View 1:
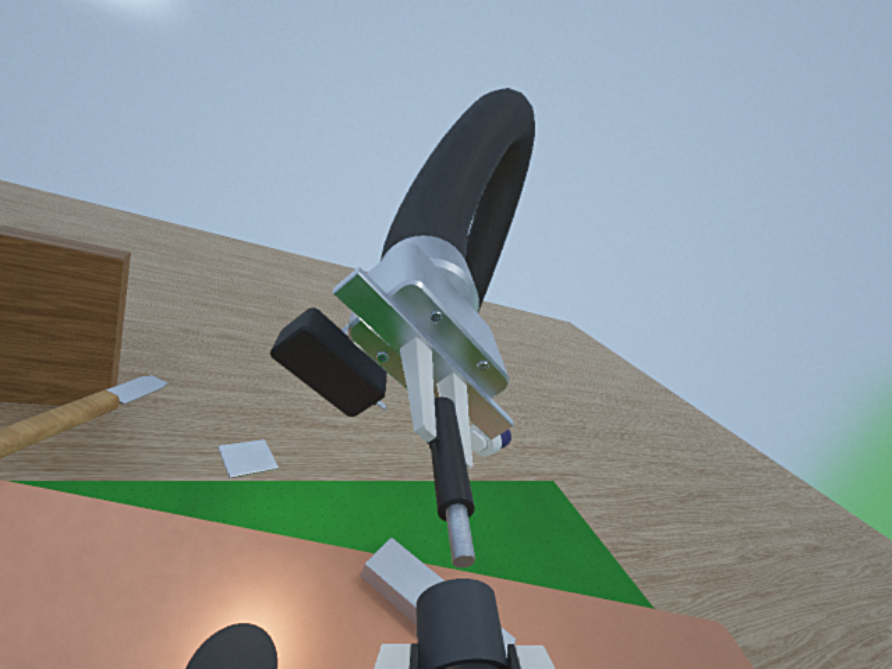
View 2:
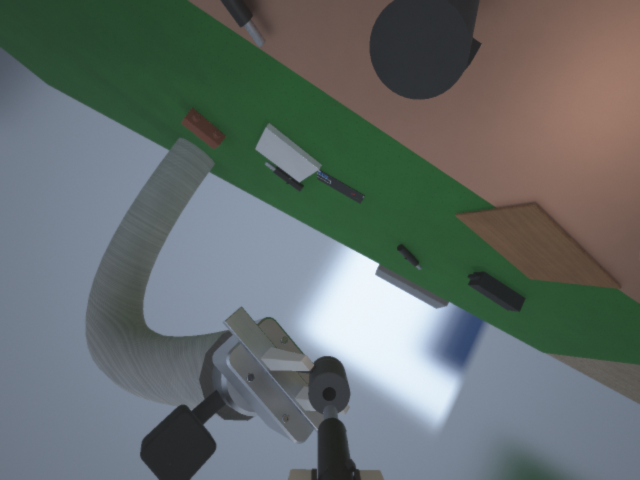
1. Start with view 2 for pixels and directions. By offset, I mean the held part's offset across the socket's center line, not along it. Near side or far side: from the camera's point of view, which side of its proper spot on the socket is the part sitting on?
Far side
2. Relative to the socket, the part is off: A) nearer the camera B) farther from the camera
B
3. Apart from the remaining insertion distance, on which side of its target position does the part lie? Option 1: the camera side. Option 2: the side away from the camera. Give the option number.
2
